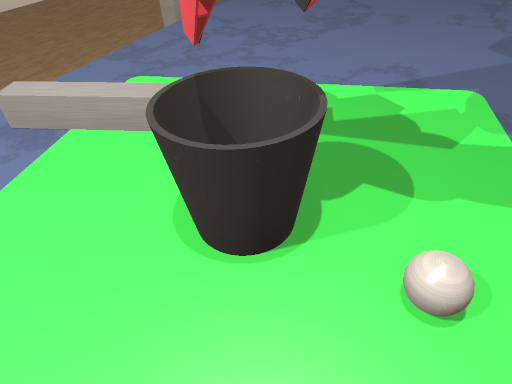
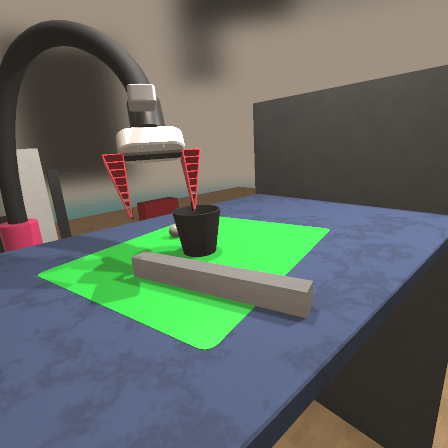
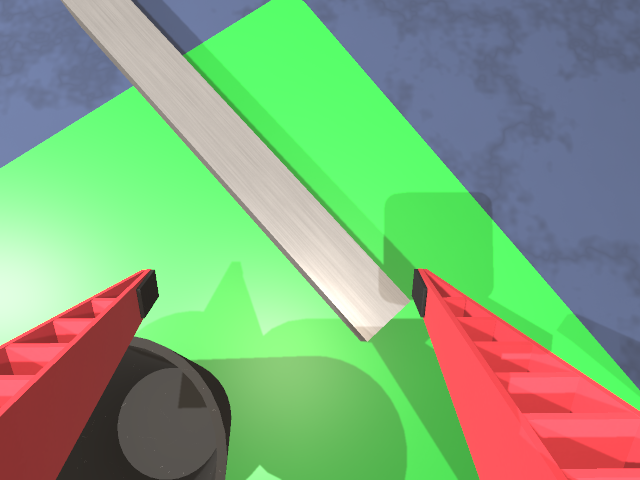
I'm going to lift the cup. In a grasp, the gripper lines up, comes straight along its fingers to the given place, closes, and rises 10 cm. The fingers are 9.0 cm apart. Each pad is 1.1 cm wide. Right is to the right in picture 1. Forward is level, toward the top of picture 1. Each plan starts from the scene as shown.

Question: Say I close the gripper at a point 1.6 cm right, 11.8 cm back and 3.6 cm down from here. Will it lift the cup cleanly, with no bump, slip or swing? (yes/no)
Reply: no

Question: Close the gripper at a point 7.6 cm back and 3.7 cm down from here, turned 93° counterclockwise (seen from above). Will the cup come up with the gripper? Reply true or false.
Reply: true

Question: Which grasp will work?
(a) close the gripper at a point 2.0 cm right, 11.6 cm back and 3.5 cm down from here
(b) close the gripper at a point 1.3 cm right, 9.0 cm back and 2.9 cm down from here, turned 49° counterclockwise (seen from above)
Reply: (b)
